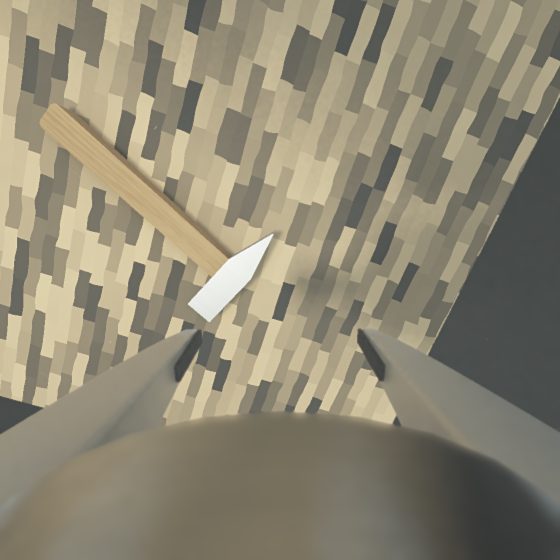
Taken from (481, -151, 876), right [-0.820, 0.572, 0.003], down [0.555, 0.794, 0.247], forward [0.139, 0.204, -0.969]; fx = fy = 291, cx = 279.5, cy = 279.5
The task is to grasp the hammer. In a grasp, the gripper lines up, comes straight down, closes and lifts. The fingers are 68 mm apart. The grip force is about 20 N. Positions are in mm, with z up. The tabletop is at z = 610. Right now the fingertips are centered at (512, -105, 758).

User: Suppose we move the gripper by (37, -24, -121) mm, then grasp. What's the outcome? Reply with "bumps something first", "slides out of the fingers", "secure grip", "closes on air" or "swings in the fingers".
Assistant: closes on air

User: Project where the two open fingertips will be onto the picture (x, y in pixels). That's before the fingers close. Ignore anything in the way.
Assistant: (186, 275) and (267, 275)

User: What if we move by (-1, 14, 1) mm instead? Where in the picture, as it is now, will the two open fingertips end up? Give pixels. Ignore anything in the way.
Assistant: (223, 358) and (375, 358)

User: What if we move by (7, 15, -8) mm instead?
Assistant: (215, 360) and (357, 359)

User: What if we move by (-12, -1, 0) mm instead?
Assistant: (222, 320) and (379, 320)

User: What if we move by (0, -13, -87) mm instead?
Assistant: (222, 270) and (316, 269)

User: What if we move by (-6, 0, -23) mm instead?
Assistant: (222, 310) and (355, 309)

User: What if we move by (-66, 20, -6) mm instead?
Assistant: (350, 284) and (503, 284)

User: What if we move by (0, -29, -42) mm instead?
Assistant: (189, 264) and (310, 264)

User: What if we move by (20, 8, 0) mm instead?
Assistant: (178, 372) and (328, 371)
